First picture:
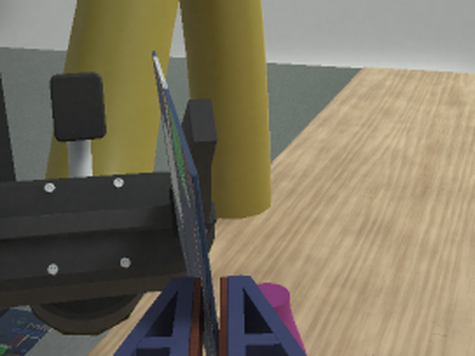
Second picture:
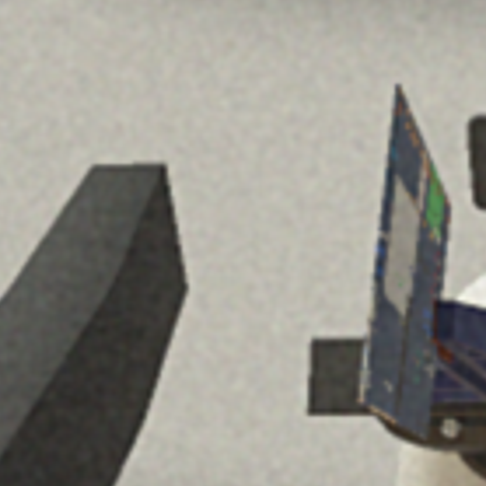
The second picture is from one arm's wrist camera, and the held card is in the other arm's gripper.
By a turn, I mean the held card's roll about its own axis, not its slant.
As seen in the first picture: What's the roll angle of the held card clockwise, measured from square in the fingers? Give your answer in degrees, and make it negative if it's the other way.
-5
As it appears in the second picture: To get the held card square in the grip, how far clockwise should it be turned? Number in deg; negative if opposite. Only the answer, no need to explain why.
-5
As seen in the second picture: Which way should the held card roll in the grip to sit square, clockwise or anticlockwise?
Anticlockwise
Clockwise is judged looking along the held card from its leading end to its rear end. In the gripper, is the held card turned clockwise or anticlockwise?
Clockwise
